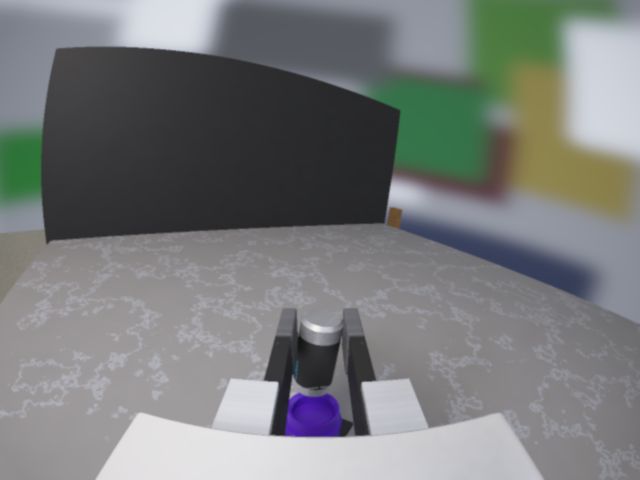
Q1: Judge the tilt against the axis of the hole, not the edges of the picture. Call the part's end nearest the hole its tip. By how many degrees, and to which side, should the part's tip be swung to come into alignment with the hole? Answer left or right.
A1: 5 degrees, right
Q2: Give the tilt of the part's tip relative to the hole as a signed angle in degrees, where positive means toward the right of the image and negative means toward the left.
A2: -5°
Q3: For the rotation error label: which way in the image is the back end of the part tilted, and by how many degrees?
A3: Right, 5°
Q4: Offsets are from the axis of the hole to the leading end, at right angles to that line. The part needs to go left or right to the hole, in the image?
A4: Right
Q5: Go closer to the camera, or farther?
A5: Closer.
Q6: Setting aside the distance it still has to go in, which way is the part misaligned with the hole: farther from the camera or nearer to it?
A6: Farther
